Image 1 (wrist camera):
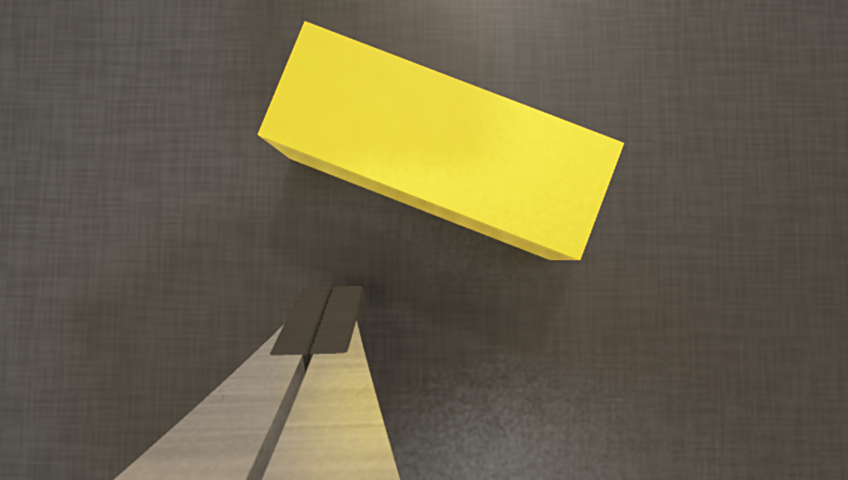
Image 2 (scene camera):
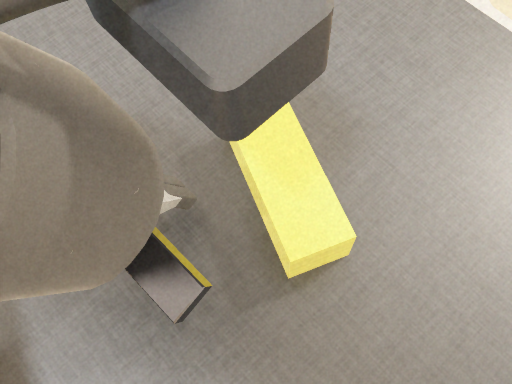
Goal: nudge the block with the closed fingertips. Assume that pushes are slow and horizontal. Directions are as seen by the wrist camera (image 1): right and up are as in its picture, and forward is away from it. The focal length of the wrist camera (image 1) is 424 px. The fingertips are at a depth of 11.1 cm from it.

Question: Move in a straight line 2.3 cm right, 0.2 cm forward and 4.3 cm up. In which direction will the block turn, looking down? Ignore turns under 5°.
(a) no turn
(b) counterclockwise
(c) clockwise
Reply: c
